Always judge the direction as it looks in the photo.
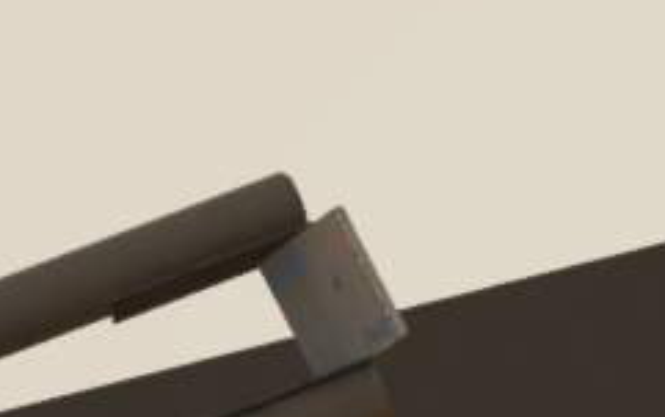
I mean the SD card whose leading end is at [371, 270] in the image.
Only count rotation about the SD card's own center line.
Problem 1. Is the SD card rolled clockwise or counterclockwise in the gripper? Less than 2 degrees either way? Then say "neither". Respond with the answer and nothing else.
counterclockwise
